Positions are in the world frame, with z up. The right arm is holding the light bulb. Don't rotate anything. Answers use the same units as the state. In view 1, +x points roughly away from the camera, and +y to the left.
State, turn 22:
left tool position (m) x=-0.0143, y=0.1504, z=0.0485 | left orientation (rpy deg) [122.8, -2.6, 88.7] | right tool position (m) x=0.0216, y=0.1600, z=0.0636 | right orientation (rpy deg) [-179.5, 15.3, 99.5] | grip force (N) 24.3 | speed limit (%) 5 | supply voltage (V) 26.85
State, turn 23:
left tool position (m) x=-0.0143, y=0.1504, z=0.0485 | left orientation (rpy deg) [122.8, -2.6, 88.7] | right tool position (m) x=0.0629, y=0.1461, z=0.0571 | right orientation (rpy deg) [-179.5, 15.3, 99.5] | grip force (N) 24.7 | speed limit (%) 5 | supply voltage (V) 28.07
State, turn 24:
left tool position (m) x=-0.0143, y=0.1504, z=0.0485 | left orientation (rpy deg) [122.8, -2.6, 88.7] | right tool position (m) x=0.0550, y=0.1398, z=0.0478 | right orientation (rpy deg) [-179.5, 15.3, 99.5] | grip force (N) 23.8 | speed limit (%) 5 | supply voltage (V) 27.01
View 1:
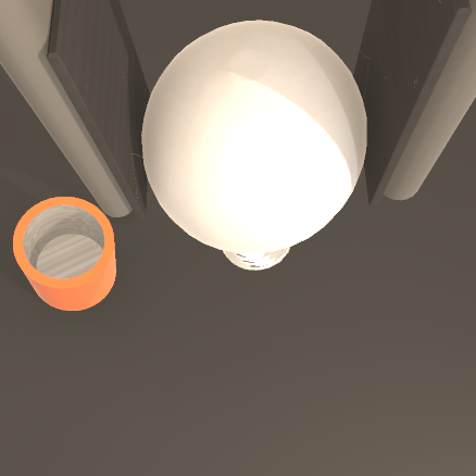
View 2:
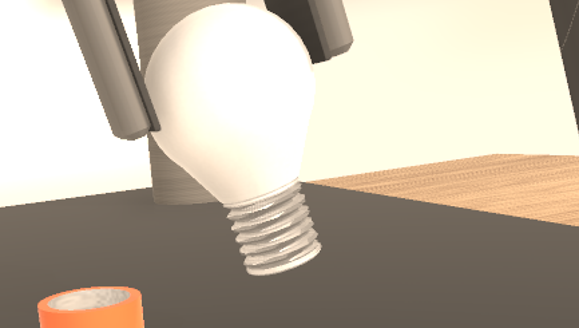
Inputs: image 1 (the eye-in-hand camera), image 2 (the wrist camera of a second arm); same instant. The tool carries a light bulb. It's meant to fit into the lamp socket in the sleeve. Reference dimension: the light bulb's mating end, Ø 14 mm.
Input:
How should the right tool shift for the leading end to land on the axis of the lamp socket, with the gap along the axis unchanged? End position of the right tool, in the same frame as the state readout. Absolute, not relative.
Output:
x=0.0473, y=0.1747, z=0.0478
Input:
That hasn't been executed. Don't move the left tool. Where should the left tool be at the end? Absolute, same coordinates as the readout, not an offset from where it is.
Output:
x=-0.0143, y=0.1504, z=0.0485
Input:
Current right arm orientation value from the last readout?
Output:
[-179.5, 15.3, 99.5]
